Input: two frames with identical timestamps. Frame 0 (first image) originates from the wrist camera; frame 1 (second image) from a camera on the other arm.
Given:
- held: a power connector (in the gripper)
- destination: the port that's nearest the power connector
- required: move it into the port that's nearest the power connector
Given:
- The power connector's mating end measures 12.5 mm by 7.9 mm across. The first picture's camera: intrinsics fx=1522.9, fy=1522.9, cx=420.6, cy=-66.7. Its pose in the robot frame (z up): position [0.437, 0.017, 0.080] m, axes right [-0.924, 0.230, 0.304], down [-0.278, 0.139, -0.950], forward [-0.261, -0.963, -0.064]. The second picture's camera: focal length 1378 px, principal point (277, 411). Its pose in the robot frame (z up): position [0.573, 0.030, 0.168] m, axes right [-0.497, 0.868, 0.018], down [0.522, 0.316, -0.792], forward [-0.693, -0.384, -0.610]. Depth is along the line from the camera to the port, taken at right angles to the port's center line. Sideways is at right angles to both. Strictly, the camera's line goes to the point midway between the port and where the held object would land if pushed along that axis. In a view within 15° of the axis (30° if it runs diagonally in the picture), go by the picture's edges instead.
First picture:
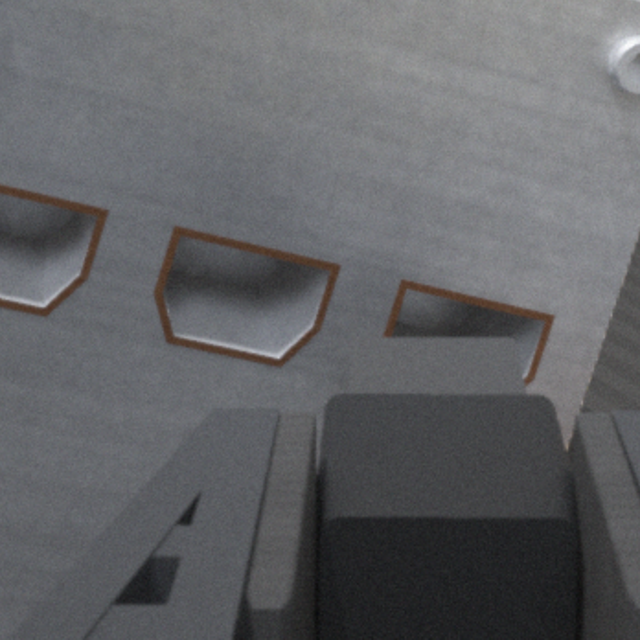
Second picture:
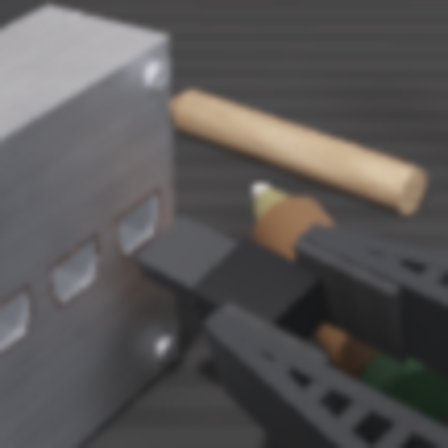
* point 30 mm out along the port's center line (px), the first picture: (579, 534)
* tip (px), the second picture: (163, 251)
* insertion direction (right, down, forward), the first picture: [-0.23, -0.14, 0.96]

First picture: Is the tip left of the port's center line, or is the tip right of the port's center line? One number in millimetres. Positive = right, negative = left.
-3

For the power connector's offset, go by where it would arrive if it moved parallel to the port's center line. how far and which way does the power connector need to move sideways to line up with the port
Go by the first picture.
3 mm right

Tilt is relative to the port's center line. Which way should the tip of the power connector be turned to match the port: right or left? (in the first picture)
Left

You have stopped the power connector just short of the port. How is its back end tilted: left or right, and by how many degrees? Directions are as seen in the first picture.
Left, 9.0°
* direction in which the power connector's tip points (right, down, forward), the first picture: [-0.02, -0.08, 1.00]

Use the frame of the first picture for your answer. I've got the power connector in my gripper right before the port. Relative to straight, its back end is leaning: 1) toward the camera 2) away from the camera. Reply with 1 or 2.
1

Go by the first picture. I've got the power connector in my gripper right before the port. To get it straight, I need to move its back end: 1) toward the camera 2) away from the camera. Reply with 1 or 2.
2
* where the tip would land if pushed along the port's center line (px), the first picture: (408, 340)
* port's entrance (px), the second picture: (138, 225)

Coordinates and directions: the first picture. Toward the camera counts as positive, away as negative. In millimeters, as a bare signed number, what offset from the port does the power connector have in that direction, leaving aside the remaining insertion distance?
3

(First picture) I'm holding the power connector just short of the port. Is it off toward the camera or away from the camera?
It's off toward the camera.
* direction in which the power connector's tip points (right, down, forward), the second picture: [-0.73, -0.43, 0.52]

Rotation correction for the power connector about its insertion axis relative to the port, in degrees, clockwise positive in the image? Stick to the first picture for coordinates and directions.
+17.1

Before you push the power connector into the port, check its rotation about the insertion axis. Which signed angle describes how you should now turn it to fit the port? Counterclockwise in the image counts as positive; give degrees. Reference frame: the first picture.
-17.1°
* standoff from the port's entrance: 9 mm
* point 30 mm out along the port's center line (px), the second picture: (278, 270)
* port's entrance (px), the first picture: (462, 350)
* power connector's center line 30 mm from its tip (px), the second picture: (285, 315)
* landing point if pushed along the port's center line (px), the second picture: (123, 238)
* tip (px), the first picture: (433, 385)
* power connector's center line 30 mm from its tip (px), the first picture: (445, 579)
